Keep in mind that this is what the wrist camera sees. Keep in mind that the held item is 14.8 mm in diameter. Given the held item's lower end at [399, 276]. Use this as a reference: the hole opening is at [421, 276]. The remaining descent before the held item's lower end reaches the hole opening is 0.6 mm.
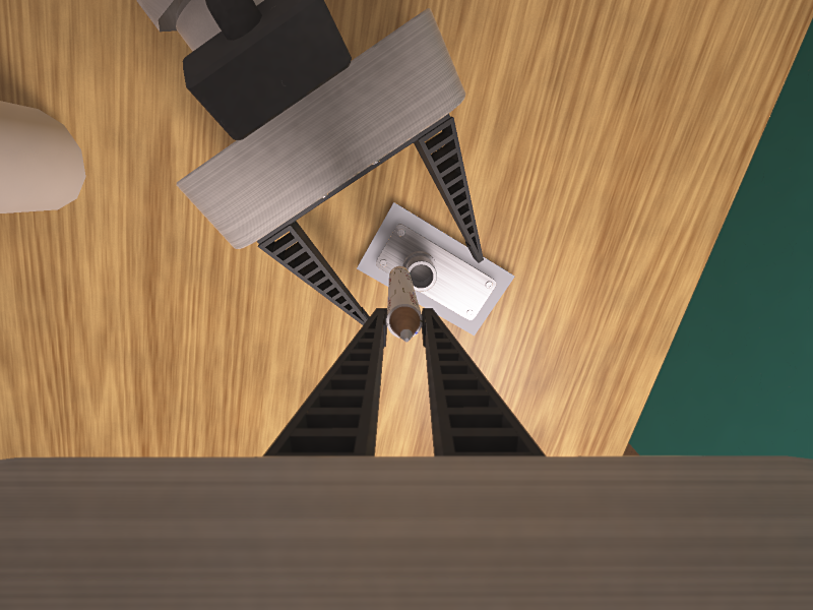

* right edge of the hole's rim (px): [433, 276]
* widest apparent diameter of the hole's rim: 24 px
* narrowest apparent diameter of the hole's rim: 24 px
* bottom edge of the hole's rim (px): [421, 288]
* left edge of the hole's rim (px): [409, 276]
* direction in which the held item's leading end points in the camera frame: [-0.04, -0.23, 0.97]
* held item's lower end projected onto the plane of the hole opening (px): [399, 276]
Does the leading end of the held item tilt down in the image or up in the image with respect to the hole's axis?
down
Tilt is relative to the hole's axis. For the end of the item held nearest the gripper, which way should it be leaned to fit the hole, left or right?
left
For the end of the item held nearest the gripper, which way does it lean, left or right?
right
